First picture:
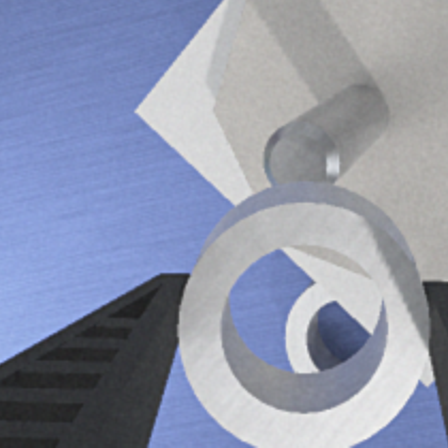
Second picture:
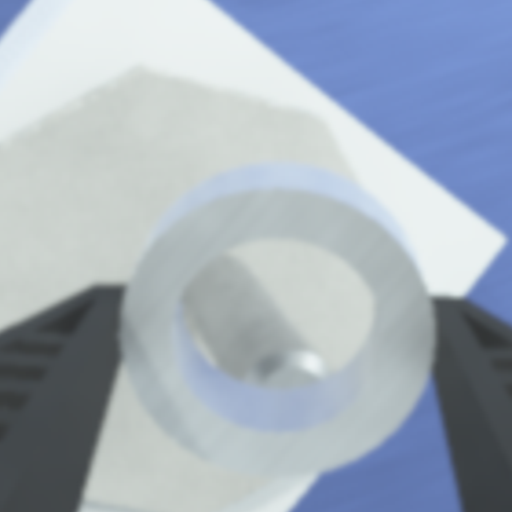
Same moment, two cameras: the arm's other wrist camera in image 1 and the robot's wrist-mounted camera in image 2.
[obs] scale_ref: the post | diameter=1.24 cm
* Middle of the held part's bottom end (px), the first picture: (305, 296)
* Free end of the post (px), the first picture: (298, 163)
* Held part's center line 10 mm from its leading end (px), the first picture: (304, 322)
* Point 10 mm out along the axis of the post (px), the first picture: (280, 178)
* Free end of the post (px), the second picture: (290, 400)
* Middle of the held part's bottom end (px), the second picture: (278, 301)
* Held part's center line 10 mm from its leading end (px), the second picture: (277, 331)
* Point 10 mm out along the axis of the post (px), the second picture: (311, 431)
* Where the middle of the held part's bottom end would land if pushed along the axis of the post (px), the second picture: (259, 276)
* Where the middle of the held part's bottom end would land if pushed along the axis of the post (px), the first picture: (322, 274)
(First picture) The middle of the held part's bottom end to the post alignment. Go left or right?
Left
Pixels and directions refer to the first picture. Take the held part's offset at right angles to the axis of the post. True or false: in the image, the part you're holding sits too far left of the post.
False
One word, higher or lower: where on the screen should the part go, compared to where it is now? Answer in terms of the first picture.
higher
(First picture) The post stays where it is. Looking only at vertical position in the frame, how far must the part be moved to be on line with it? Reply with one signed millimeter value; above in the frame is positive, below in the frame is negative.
+16.7 mm
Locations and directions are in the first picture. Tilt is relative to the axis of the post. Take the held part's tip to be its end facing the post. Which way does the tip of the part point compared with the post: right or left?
Left
